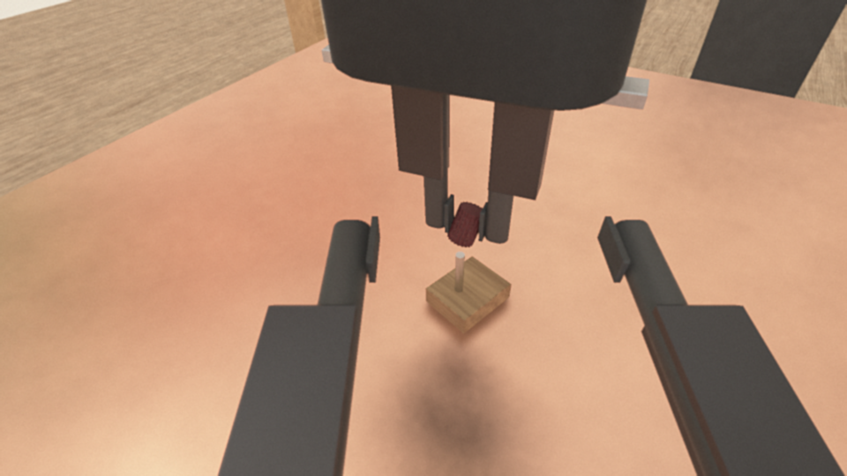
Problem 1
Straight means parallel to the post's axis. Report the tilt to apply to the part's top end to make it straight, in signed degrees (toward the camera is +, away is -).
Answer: +13°
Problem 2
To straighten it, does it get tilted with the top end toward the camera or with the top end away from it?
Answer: Top toward
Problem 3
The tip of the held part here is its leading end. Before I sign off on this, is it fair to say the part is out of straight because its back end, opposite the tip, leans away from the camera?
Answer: Yes
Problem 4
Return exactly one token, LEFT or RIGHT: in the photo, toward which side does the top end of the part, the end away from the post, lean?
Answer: RIGHT
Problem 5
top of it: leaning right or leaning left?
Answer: right
